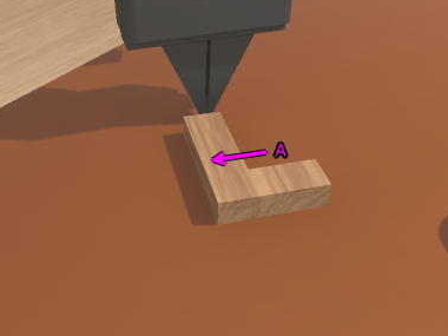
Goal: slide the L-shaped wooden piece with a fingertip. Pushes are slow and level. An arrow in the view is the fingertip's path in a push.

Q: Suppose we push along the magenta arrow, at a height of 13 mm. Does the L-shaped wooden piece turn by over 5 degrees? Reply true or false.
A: true
